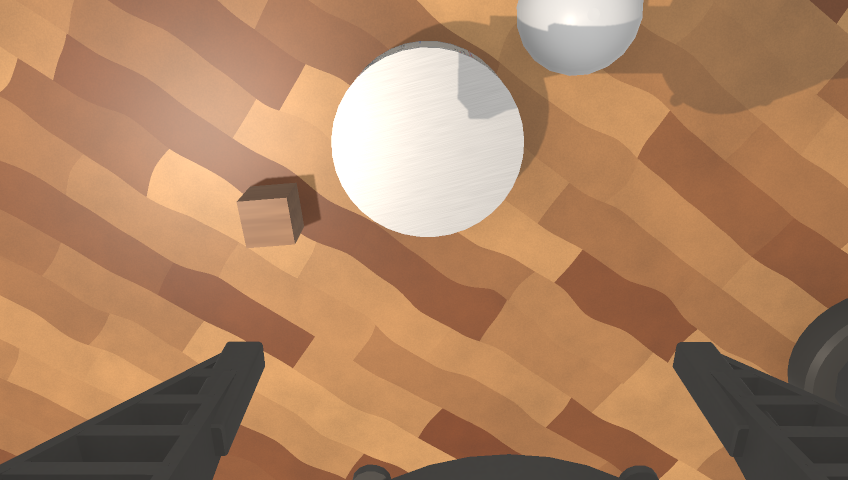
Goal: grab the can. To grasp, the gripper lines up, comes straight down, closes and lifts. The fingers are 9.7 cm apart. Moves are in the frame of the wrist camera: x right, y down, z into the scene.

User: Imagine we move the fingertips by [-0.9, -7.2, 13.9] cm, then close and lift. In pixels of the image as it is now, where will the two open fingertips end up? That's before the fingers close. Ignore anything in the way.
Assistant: [324, 142] and [532, 142]

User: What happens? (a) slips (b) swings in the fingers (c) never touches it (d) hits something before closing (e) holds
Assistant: e

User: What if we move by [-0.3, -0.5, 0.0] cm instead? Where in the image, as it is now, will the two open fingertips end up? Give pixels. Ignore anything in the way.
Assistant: [251, 334] and [660, 335]

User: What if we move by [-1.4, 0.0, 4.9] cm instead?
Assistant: [259, 325] and [566, 326]

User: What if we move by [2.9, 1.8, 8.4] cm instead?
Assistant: [399, 361] and [658, 362]
